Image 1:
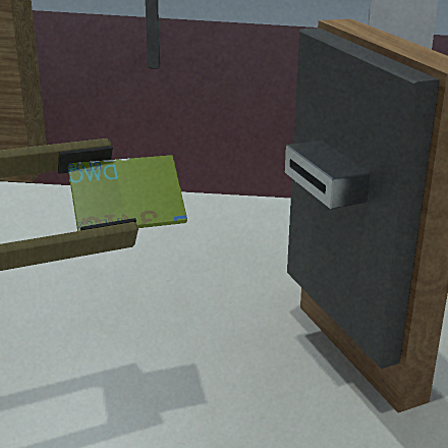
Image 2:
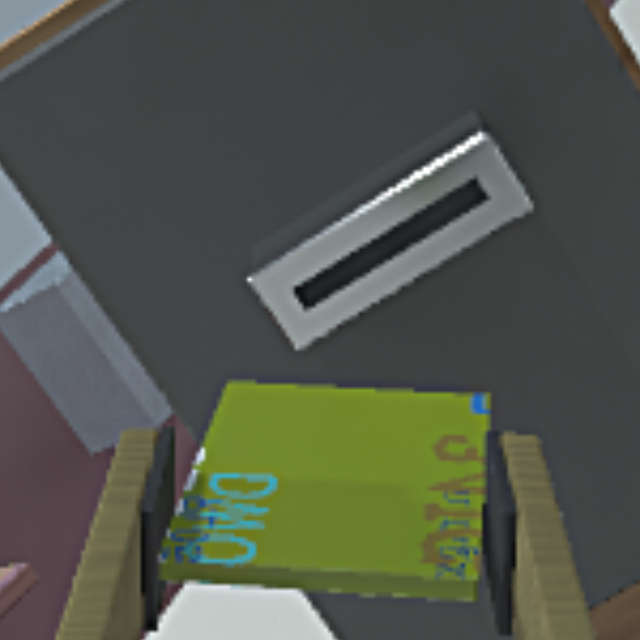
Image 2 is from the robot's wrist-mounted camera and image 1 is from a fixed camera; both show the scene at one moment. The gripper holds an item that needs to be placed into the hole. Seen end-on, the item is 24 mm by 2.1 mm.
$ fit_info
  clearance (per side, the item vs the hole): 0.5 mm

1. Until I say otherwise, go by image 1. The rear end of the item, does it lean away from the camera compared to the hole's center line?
yes
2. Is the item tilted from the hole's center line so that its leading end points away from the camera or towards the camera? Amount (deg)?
6.7° towards
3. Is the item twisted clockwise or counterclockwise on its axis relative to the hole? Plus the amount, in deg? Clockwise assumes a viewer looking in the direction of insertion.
33.4° clockwise
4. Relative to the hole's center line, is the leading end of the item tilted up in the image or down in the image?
down
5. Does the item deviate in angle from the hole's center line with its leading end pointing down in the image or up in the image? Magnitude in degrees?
3.1° down
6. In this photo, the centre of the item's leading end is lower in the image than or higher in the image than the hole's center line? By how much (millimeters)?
2.1 mm higher
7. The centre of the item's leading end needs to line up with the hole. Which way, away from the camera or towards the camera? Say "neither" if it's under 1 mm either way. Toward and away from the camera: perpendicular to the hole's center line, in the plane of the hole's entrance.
towards
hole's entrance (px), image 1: (307, 175)
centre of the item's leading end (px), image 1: (179, 188)
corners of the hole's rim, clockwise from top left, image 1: (290, 158), (325, 185), (325, 194), (289, 166)
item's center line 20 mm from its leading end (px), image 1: (114, 194)
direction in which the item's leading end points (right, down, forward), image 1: [0.93, -0.12, 0.34]
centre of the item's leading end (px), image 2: (358, 397)
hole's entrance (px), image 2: (389, 244)
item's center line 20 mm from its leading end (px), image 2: (334, 502)
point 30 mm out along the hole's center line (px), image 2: (398, 328)
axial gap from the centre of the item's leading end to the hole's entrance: 42.4 mm
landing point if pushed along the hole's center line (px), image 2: (354, 265)
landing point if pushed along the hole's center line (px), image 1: (300, 170)
